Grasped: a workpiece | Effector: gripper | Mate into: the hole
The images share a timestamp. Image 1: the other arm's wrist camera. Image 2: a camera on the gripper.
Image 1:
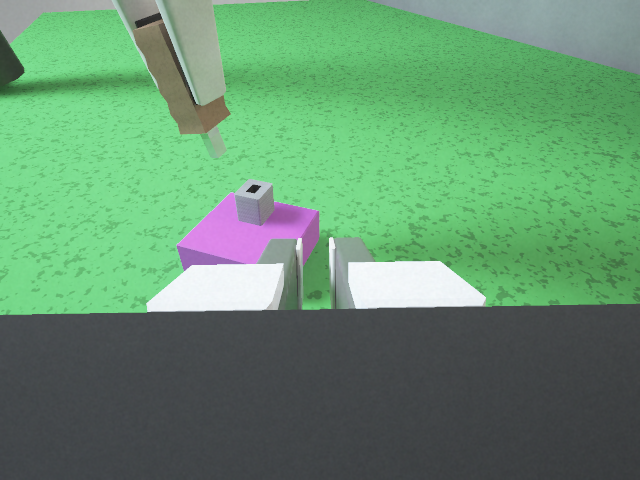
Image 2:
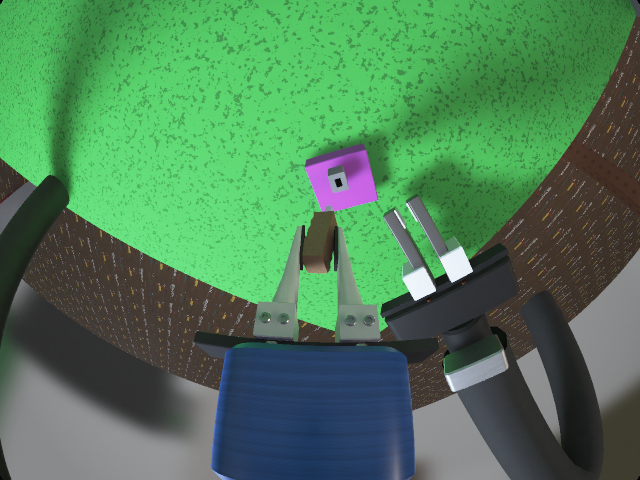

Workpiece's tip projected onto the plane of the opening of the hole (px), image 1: (226, 194)
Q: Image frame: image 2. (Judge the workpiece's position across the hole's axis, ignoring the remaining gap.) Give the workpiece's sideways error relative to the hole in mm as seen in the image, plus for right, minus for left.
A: -7 mm
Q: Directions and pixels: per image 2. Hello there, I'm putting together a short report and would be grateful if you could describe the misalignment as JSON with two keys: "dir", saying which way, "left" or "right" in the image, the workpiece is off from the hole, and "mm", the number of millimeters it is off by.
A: {"dir": "left", "mm": 7}
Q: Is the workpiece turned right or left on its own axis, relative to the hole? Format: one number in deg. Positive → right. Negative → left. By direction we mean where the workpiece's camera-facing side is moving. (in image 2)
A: 5
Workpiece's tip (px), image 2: (330, 208)
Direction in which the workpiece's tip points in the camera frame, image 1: [0.23, 0.76, 0.61]
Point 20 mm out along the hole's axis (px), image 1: (249, 148)
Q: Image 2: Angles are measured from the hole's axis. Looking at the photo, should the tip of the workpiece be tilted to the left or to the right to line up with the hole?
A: To the left.
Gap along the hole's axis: 20 mm
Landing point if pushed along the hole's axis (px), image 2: (329, 195)
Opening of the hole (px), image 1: (253, 188)
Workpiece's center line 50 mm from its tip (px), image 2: (314, 263)
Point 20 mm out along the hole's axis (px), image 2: (339, 195)
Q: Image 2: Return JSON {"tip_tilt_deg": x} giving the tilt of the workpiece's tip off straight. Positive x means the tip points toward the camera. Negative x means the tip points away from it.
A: {"tip_tilt_deg": 8}
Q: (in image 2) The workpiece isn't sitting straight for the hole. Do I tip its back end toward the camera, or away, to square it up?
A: Toward
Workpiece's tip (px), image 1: (219, 154)
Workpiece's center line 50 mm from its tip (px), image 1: (162, 24)
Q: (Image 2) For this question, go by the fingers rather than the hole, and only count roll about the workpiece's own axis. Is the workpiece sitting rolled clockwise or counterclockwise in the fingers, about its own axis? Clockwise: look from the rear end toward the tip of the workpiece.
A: Counterclockwise
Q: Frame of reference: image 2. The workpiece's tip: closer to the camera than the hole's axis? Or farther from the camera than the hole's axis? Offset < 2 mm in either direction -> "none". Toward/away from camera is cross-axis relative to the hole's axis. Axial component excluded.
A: Farther
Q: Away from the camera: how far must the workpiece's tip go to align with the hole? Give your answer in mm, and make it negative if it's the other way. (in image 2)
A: -11
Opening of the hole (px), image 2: (338, 182)
